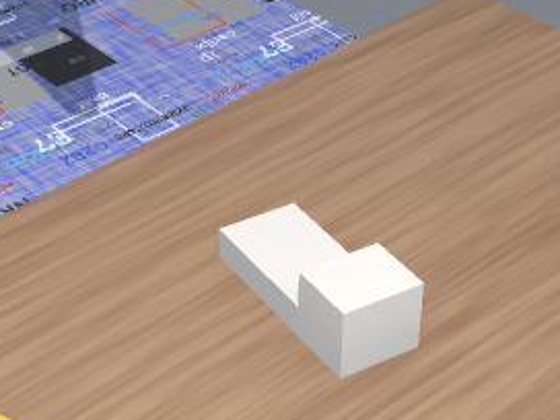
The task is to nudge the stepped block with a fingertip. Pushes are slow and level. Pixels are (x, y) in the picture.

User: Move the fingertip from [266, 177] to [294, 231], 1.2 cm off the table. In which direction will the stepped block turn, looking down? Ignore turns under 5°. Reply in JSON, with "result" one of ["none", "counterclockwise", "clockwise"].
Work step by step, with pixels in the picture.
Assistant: In the picture, it goes mostly down.
The center of mass is at [328, 288]. Projected to the push's height, it's at [327, 292].
The push's line passes through the center of mass.
Pushing down, through the center of mass, slides it with almost no turn.
Answer: {"result": "none"}
